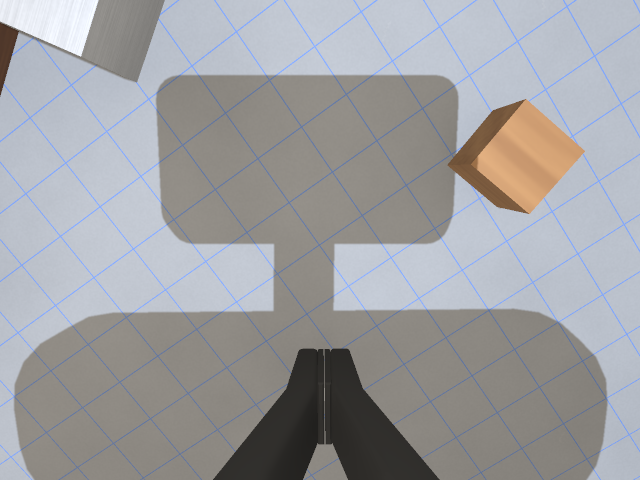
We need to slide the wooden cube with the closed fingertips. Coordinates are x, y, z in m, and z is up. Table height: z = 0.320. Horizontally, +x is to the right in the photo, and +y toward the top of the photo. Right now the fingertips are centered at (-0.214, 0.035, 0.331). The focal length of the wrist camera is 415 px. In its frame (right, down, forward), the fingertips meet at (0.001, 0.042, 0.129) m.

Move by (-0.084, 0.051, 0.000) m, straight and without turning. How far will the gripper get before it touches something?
All the way

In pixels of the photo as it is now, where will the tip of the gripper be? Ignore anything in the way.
(36, 212)
